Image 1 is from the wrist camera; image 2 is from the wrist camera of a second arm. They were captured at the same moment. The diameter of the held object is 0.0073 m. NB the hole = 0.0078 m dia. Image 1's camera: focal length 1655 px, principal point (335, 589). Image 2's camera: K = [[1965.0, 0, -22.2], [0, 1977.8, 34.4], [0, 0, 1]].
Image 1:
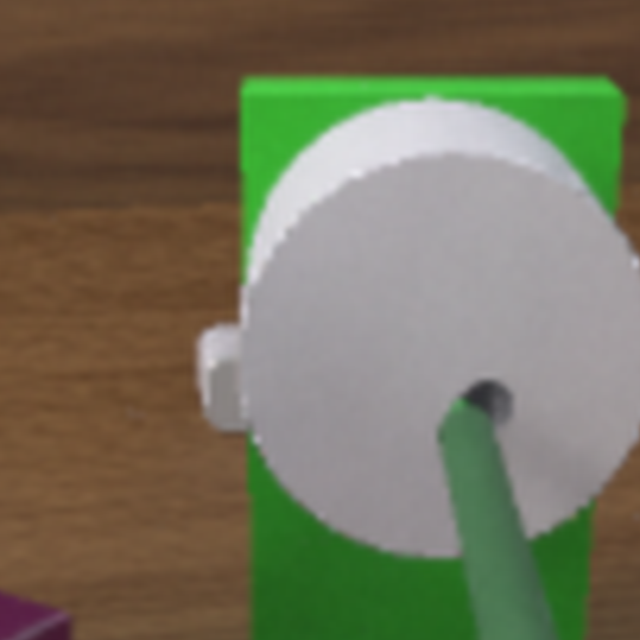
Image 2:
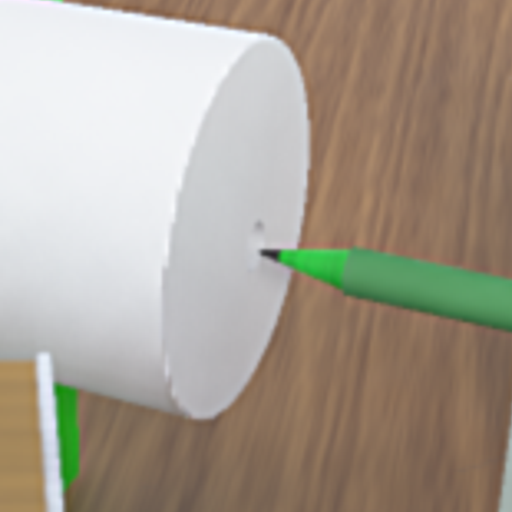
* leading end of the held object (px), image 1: (457, 399)
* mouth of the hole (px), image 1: (486, 407)
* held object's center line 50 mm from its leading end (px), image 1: (493, 542)
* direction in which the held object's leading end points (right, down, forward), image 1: [-0.01, -0.42, 0.91]
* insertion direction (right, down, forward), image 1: [-0.01, -0.42, 0.91]
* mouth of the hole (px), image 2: (255, 246)
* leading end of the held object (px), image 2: (259, 251)
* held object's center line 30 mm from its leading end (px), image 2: (455, 293)
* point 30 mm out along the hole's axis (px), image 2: (447, 288)
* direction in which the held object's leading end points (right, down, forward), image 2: [-0.87, -0.15, 0.46]
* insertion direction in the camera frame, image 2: [-0.87, -0.15, 0.46]
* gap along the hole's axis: 2.4 mm
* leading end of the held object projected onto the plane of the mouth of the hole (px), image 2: (244, 248)
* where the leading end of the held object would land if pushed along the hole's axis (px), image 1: (455, 393)
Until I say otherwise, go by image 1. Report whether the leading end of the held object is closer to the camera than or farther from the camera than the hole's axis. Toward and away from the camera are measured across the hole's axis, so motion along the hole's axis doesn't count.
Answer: closer
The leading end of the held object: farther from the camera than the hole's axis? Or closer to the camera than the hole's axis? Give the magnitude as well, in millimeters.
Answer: closer, 3.1 mm
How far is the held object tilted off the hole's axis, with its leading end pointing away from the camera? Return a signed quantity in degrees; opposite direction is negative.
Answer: 0
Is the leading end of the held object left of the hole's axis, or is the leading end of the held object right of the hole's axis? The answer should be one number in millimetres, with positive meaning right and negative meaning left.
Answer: -3.6
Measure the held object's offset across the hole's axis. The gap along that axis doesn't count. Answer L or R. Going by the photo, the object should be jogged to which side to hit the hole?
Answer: R
